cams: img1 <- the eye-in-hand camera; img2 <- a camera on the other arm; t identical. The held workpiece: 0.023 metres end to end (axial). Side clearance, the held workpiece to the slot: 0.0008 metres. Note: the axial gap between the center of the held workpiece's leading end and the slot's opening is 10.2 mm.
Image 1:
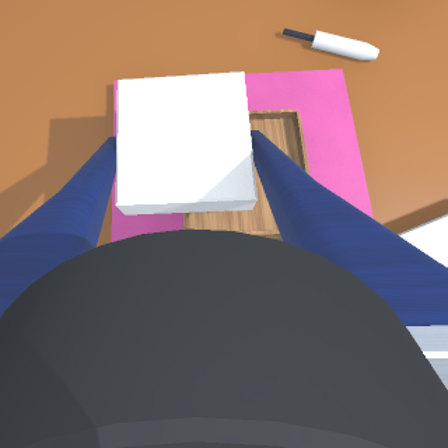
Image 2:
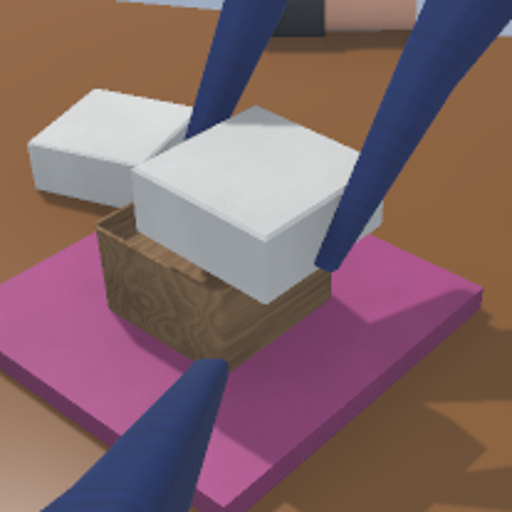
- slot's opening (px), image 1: (244, 169)
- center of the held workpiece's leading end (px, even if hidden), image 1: (185, 152)
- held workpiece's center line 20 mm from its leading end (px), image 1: (182, 136)
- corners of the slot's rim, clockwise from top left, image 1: (181, 116), (296, 111), (315, 229), (187, 233)
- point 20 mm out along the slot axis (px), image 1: (250, 156)
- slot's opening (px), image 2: (214, 219)
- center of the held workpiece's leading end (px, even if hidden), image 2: (260, 230)
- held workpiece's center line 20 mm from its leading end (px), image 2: (260, 172)
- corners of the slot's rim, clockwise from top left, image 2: (96, 224), (214, 160), (331, 214), (215, 290)
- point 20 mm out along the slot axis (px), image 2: (210, 165)
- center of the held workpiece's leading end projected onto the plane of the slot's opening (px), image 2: (261, 258)
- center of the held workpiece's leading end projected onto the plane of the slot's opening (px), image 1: (185, 159)
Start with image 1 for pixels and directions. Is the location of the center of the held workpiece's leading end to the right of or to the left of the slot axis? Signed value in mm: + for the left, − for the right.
+26
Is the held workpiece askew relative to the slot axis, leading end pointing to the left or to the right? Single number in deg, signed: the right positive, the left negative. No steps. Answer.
+1.7
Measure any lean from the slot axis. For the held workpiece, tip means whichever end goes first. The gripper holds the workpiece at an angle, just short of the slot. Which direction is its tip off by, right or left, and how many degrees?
Right, 1.7 degrees
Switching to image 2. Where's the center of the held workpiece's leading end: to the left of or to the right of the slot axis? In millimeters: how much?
right, 14 mm
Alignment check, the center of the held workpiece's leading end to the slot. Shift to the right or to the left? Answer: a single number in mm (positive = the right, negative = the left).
-14
